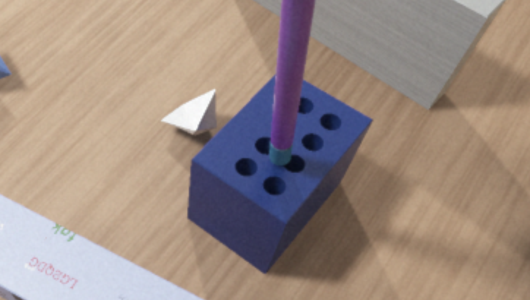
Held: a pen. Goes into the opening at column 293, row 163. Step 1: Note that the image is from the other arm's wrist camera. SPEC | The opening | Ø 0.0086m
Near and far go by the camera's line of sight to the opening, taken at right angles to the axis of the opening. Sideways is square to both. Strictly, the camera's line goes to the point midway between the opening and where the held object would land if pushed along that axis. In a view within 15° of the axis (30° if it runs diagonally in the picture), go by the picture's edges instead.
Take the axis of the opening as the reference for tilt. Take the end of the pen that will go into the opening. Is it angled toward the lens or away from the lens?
Away from the lens
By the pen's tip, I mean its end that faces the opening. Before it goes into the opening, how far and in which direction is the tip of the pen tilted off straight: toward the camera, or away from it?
10° away from the camera
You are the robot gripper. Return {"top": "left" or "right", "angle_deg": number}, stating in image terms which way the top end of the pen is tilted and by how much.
{"top": "left", "angle_deg": 5}
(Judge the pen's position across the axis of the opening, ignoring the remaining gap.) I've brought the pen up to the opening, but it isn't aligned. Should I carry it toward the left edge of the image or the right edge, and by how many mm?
The right edge, 5.7 mm
